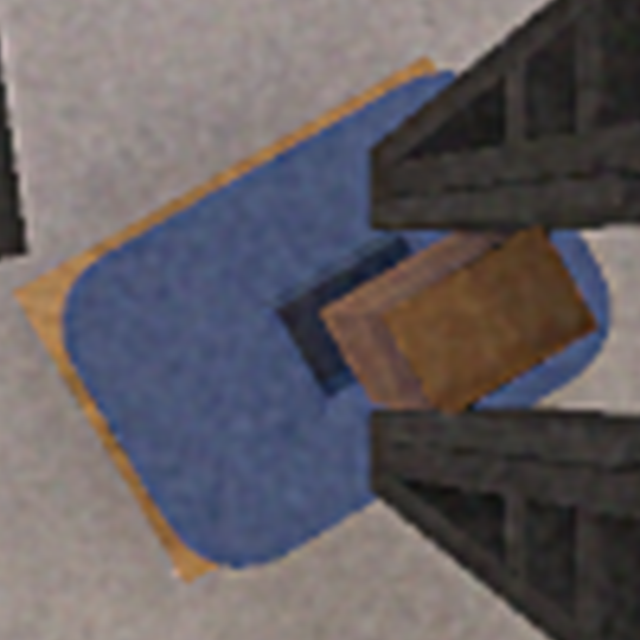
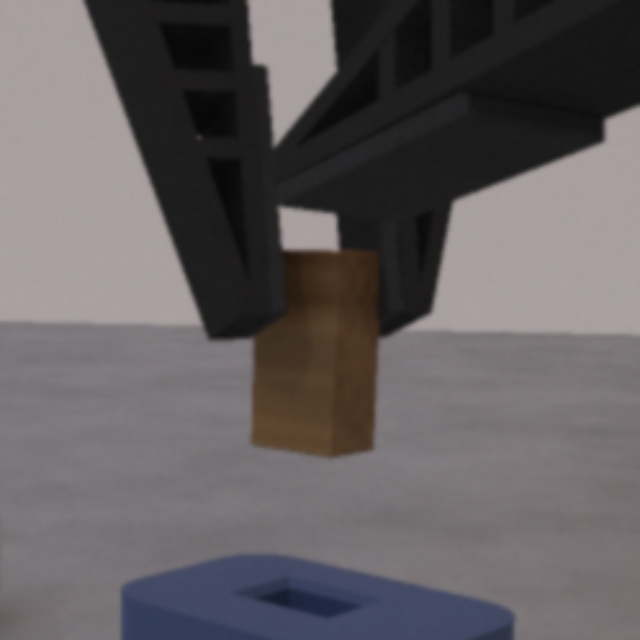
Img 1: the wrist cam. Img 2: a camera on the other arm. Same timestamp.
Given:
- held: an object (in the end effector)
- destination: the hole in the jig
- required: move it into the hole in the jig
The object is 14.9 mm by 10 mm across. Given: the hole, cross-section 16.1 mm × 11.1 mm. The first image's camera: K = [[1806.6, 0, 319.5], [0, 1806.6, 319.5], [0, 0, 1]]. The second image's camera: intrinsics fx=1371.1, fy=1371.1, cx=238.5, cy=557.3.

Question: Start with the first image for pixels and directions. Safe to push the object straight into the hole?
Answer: Yes. It's lined up and straight, so slide it straight in.
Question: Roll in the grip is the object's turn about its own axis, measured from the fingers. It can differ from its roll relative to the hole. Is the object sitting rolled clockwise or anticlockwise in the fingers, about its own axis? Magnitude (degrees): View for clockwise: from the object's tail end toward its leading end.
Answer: anticlockwise, 30.2°
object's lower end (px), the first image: (412, 317)
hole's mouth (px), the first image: (367, 317)
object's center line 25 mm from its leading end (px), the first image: (482, 320)
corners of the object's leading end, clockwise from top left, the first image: (319, 312), (453, 232), (505, 323), (371, 403)
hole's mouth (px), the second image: (307, 596)
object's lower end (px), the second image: (311, 448)
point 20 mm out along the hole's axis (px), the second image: (311, 465)
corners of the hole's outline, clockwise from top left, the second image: (242, 593), (289, 579), (372, 599), (326, 614)
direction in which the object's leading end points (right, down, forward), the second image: [-0.02, 0.97, 0.24]
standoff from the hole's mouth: 22 mm
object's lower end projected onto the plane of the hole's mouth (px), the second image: (307, 596)
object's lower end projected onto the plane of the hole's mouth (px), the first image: (366, 317)
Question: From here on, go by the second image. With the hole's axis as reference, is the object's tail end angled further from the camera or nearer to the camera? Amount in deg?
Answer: further, 0.4°
